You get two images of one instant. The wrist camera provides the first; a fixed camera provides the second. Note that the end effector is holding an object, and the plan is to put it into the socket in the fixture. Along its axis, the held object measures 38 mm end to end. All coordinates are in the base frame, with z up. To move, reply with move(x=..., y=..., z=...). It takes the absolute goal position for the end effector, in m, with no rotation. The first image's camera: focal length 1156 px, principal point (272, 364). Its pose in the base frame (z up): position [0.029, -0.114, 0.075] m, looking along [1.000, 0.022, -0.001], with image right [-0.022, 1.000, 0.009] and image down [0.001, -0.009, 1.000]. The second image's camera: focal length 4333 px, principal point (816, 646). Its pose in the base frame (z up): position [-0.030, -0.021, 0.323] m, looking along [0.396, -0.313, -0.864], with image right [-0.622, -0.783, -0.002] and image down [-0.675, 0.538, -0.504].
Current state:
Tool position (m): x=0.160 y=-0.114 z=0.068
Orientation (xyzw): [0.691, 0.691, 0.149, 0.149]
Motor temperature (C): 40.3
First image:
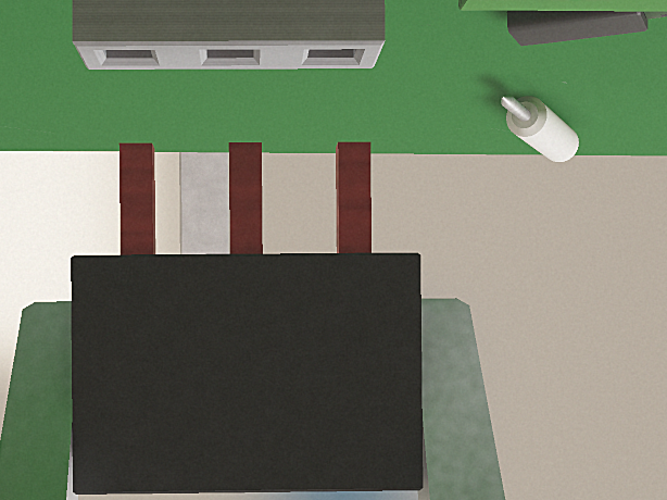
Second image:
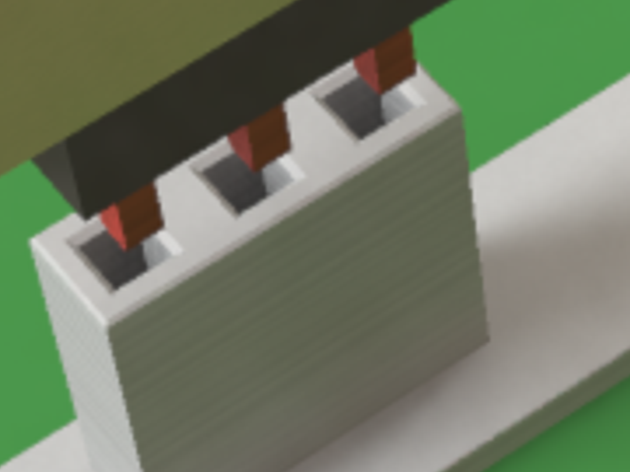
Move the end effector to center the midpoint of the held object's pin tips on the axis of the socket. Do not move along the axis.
move(x=0.167, y=-0.116, z=0.068)
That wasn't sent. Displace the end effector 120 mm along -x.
move(x=0.040, y=-0.114, z=0.068)
